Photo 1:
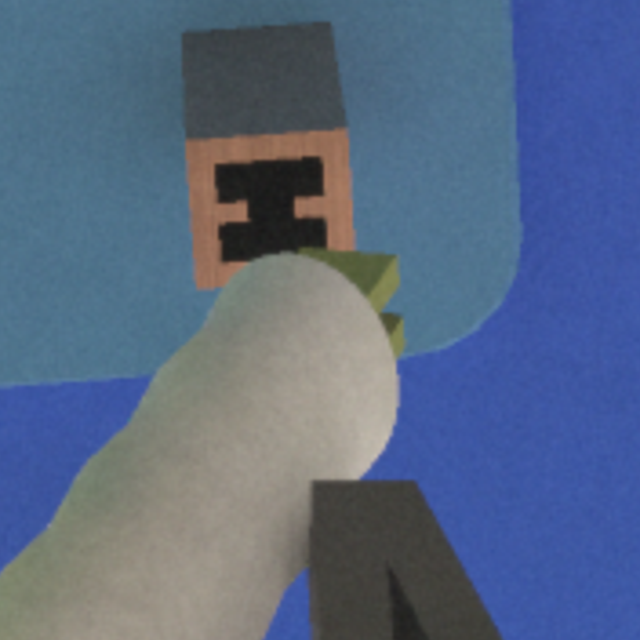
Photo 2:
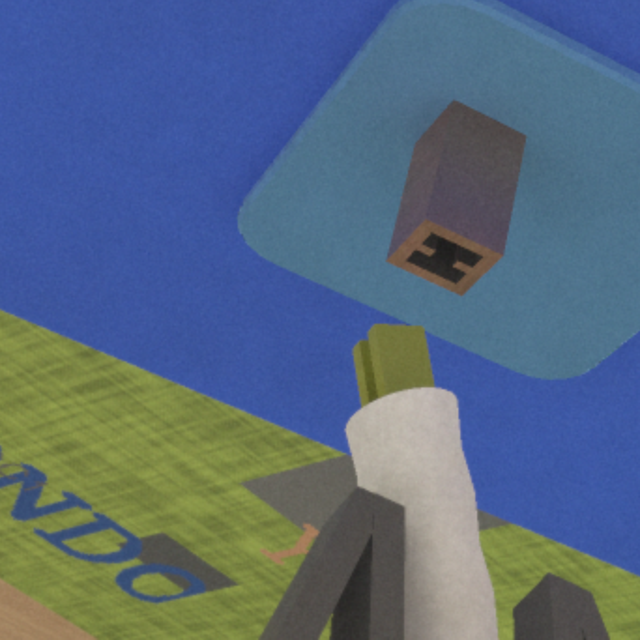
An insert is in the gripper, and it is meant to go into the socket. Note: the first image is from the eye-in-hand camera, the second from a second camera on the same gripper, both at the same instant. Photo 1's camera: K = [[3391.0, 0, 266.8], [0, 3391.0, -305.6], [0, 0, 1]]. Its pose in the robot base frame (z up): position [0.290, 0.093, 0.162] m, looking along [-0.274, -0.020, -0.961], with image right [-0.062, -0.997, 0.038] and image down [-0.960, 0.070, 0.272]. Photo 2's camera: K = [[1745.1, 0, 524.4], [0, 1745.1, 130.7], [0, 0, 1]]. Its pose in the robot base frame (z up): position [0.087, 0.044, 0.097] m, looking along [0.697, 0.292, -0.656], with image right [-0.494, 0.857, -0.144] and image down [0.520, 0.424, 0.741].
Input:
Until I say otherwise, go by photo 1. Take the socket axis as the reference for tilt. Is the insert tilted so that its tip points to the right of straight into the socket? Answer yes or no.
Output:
yes
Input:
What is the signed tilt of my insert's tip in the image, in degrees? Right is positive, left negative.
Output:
22°
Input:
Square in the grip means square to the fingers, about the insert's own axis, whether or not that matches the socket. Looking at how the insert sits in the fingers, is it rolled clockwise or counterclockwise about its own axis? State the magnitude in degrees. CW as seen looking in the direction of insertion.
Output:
6 degrees counterclockwise
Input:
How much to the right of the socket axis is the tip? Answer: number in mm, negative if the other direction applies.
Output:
3.7
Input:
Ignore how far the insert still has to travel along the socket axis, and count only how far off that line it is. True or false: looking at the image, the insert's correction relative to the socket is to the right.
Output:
False
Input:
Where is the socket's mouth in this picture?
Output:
(271,209)
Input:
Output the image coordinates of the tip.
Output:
(354,294)
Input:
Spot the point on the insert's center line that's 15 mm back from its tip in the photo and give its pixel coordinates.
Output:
(252,441)
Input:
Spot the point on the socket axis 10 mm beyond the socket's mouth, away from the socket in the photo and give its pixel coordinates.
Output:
(279,293)
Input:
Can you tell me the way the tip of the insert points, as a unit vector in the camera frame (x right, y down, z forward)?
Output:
[0.34, -0.29, 0.90]
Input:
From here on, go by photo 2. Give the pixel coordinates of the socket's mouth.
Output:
(444,258)
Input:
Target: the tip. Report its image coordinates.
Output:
(387,336)
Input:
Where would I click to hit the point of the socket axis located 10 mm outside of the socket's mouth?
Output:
(425,343)
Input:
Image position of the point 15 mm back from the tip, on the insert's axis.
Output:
(414,490)
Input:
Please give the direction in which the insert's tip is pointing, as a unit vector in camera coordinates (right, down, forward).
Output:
[-0.19, -0.84, 0.51]
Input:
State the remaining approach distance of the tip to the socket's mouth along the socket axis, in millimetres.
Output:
11.0 mm
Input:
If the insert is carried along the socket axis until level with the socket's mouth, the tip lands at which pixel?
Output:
(409,243)
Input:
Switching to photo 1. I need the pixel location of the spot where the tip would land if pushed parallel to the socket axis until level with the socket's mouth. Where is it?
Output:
(341,203)
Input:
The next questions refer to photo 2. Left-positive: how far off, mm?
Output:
3.6 mm
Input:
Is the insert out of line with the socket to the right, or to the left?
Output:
left
